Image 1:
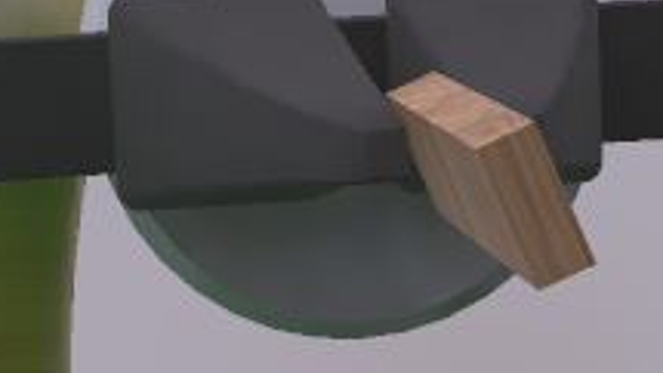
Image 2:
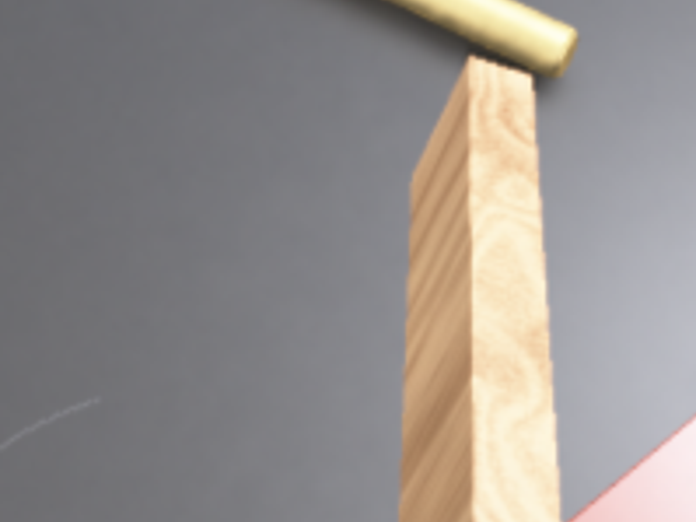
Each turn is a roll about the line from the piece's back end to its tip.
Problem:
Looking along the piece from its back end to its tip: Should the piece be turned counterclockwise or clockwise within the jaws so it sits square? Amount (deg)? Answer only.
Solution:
21.4° counterclockwise

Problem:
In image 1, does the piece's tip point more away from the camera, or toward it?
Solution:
Toward

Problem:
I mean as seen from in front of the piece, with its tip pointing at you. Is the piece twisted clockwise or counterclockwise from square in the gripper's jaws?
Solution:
Counterclockwise
